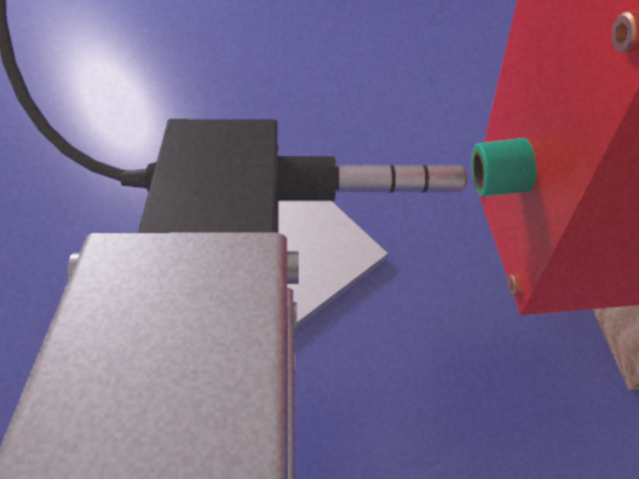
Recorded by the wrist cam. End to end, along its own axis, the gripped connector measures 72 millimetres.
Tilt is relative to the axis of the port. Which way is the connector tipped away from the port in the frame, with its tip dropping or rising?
dropping
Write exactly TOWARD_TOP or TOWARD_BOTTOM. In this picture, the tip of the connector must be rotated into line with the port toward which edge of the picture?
TOWARD_TOP
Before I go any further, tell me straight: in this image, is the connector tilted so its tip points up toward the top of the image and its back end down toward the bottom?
No
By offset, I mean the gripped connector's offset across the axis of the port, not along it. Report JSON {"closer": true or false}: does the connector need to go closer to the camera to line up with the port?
{"closer": true}
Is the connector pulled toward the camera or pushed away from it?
pushed
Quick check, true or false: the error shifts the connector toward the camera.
False
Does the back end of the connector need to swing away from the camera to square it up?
Yes
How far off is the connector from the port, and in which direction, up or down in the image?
1.5 mm down
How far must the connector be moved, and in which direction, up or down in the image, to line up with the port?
1.5 mm up
